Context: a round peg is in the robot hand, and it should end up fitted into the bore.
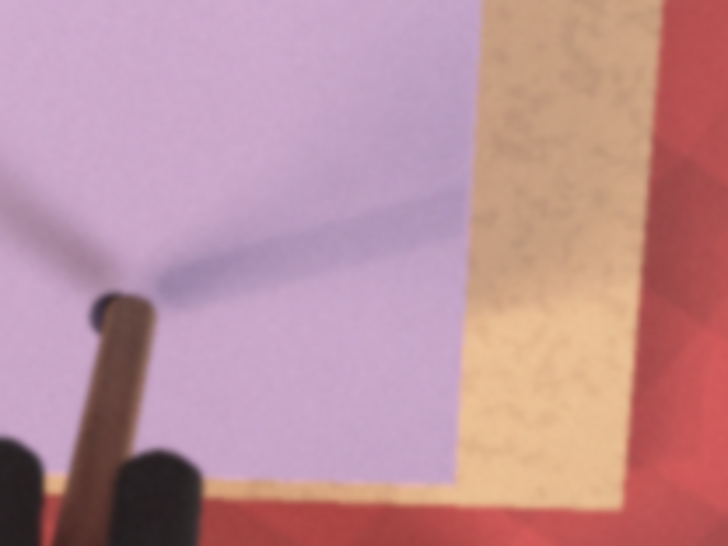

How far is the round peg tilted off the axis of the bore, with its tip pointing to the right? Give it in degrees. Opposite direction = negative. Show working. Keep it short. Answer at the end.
Tip at [131, 317]
30 mm back along its center line: [88, 524]
If it were straight, that would be at [93, 533]
The difference has a component of 7.0 px to the left
At about 13.15 px/mm, that's 7.0 / 13.15 = 0.5 mm
Its rear end leans asin(0.5 / 30) = 1° that way, so its tip points to the right
Final answer: 1

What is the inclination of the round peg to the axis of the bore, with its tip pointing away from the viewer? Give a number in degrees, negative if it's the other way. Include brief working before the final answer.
Tip at [131, 317]
30 mm back along its center line: [88, 524]
If it were straight, that would be at [93, 533]
The difference has a component of 8.1 px toward the viewer
At about 11.39 px/mm, that's 8.1 / 11.39 = 0.7 mm
Its rear end leans asin(0.7 / 30) = 1° that way, so its tip points away from the viewer
Final answer: 1

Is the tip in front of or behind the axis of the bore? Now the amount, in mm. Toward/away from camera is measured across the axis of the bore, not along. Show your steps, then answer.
Tip at [131, 317], bore at [115, 317]
Gap along the axis ≈ 3.1 mm
Pushed straight in, it lands at [134, 300]
Its miss has a component of 20.1 px toward the viewer
Scale that way ≈ 9.47 px/mm
Offset = 20.1 / 9.47 = 2.1 mm
Final answer: in front, 2.1 mm

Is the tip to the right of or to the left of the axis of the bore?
right

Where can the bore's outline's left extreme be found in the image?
[88, 312]

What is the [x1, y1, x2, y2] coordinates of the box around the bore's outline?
[88, 292, 143, 341]
